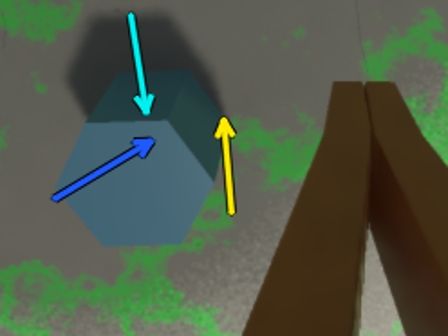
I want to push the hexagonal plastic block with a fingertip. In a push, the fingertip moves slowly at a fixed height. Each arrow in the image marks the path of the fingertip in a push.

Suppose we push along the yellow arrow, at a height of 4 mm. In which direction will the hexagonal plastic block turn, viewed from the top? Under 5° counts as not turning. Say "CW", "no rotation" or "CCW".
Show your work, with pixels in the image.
The push goes from [231, 212] to [223, 120].
In the image, it goes mostly up.
The center of mass is at [148, 153]. Projected to the push's height, it's at [157, 132].
The push's line passes right of the center of mass.
Pushing up, right of the center of mass, turns it counterclockwise.
Answer: CCW
